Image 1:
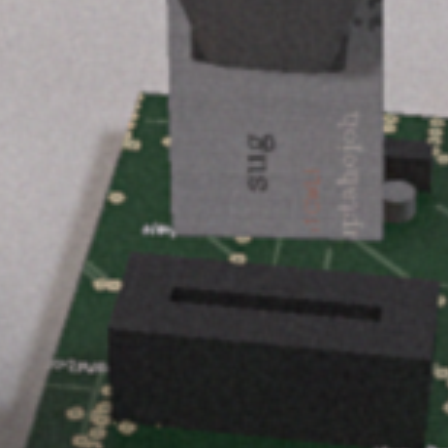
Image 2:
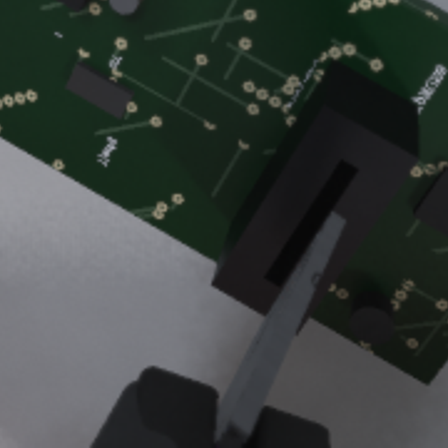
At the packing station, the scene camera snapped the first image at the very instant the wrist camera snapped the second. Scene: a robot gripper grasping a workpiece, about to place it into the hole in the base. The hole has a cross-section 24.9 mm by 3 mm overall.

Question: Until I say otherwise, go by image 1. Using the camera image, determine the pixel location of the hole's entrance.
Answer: [276, 304]
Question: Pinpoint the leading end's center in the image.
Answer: [277, 234]
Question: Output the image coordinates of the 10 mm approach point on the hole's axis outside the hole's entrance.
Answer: [278, 233]
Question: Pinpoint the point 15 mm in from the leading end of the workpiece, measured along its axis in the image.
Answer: [276, 111]
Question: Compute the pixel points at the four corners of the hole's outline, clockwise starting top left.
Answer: [173, 286], [383, 306], [381, 321], [169, 301]
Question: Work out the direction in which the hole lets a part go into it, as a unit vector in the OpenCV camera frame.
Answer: [0.01, 0.82, 0.57]
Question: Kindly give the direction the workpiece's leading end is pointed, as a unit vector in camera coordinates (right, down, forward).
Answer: [0.03, 0.92, 0.39]
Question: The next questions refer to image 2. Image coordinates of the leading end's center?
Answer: [300, 276]
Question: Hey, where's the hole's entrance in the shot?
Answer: [309, 225]
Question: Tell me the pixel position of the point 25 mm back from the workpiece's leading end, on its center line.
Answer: [221, 439]
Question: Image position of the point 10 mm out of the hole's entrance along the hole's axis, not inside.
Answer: [300, 276]
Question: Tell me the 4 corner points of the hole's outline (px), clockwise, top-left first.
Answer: [341, 158], [359, 169], [280, 287], [263, 277]
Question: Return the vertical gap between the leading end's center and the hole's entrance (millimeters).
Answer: 9.8 mm
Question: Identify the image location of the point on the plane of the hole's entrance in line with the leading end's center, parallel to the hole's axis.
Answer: [309, 225]
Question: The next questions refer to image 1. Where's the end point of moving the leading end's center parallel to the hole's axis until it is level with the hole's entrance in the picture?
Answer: [275, 304]
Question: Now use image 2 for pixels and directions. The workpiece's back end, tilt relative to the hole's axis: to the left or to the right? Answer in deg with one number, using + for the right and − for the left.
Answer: -12
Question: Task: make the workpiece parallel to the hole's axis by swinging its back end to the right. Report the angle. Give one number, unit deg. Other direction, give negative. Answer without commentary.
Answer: +12
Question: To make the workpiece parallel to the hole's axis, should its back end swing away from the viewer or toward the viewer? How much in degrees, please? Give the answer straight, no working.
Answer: Away, 1°
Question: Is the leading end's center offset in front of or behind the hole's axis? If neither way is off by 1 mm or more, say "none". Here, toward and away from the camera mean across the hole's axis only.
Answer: none
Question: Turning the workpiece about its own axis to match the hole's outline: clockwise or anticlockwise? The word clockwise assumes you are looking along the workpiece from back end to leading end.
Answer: Clockwise
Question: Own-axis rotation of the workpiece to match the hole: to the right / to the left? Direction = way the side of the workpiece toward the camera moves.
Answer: Right
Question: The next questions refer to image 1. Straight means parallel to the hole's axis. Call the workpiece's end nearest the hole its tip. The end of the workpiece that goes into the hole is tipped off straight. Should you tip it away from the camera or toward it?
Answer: away
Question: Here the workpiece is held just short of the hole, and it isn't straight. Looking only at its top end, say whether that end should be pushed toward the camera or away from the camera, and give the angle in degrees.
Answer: Toward the camera, 12°
